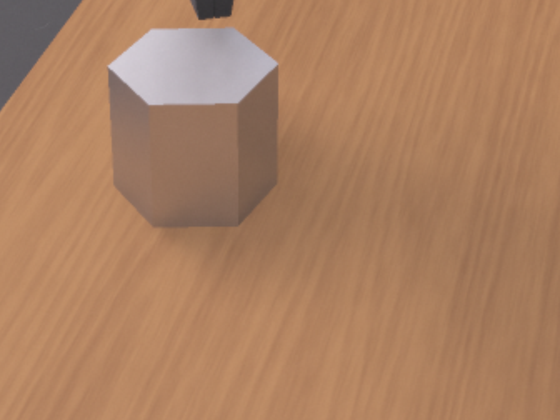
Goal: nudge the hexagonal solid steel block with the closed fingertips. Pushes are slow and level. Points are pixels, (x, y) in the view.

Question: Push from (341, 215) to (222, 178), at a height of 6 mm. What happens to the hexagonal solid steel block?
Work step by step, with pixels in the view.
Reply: In the view, it goes mostly left.
The center of mass is at (194, 126). Projected to the push's height, it's at (195, 168).
The push's line passes through the center of mass.
Pushing left, through the center of mass, slides it with almost no turn.
Answer: It slides along with almost no turn.
